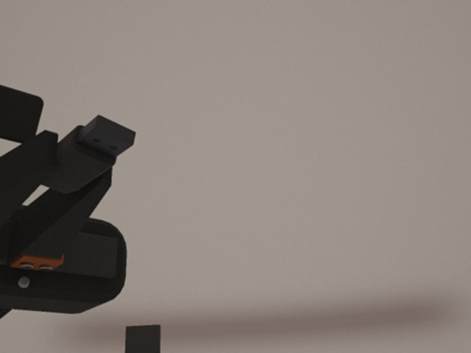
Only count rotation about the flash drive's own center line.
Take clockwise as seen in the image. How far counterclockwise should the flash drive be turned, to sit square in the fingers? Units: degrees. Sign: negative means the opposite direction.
8
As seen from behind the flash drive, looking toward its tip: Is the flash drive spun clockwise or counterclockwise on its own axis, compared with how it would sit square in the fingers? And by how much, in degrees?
8 degrees counterclockwise
